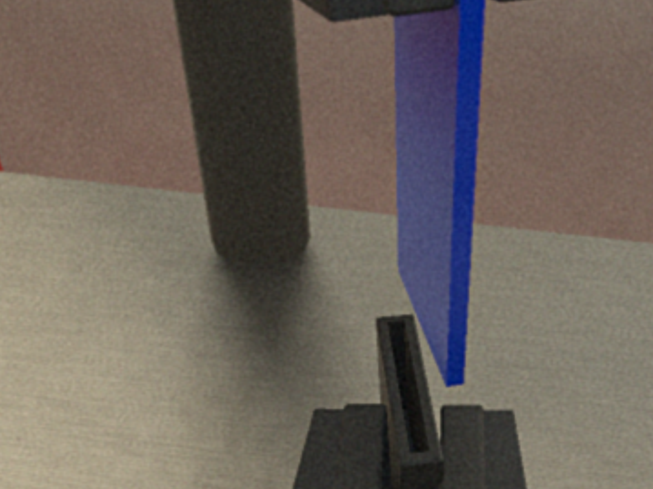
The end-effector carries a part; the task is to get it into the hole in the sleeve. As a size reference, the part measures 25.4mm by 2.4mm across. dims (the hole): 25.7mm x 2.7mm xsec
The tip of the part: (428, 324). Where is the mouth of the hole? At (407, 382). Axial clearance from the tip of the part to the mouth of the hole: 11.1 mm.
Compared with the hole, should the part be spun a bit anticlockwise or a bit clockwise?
clockwise

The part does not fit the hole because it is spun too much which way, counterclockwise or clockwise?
counterclockwise

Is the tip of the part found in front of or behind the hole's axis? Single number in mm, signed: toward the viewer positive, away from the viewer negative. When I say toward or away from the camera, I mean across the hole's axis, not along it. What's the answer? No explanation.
-0.6

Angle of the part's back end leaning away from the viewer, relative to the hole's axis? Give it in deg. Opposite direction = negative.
5.1

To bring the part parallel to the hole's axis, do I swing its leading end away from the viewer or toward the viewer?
Away

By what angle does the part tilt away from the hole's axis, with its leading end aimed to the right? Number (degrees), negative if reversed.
-0.4

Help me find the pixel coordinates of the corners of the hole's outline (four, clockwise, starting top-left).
(387, 321), (404, 320), (430, 451), (410, 453)

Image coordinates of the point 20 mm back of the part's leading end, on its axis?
(430, 194)

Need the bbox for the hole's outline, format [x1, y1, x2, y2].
[387, 320, 430, 453]

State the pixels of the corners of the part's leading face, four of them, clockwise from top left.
(397, 271), (414, 269), (464, 385), (445, 388)

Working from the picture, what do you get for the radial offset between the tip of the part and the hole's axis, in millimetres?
3.1
